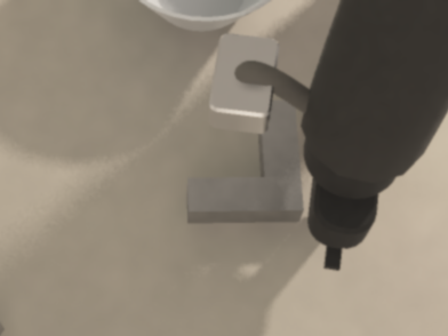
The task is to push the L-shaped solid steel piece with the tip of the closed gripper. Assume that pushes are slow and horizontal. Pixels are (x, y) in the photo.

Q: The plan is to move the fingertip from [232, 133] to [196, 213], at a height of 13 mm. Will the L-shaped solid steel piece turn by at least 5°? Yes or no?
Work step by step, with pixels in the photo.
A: In the photo, it goes mostly down.
The center of mass is at [259, 175].
The push's line passes left of the center of mass.
Pushing down, left of the center of mass, turns it counterclockwise.
Answer: Yes
